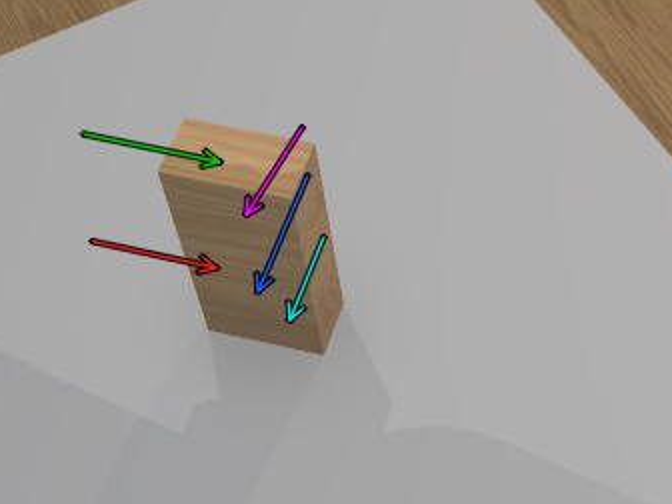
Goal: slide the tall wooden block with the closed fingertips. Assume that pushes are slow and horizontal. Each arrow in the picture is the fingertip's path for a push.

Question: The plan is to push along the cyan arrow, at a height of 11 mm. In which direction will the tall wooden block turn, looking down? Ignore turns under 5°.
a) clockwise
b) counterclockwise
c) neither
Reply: a
